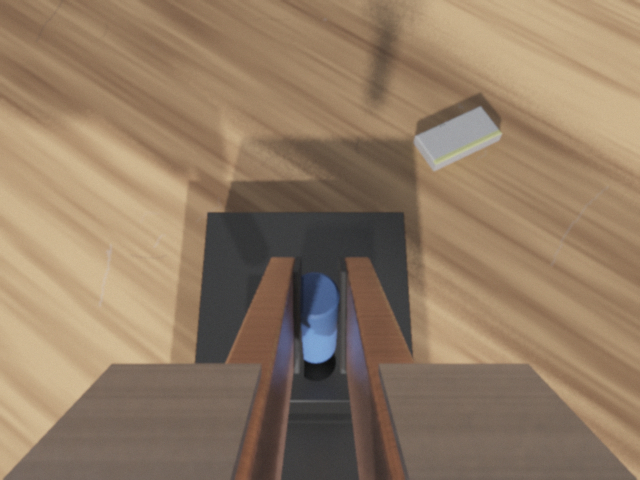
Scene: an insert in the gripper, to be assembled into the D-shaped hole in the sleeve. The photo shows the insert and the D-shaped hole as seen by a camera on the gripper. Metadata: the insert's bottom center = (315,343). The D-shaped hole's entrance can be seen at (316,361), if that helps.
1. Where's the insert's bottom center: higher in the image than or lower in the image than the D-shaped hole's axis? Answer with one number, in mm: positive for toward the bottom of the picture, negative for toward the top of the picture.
0
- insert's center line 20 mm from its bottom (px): (315,318)
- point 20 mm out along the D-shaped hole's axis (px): (315,340)
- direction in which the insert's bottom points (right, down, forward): [0.00, 0.43, 0.90]
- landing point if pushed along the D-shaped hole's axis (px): (316,360)
